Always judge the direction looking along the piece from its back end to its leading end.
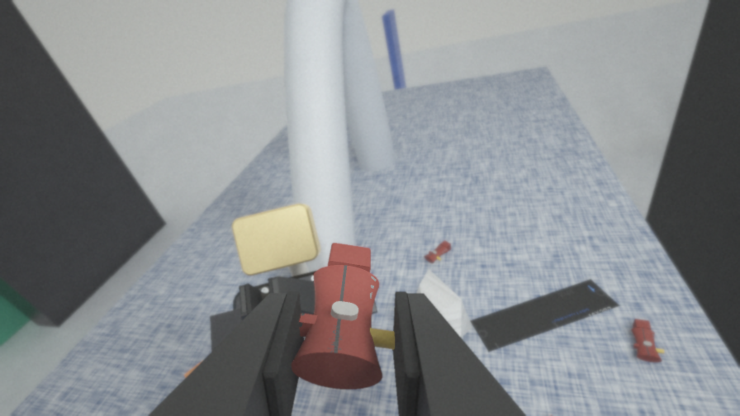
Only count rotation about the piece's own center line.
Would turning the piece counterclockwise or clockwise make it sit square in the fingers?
counterclockwise
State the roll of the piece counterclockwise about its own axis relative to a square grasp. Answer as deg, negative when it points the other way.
-9.8
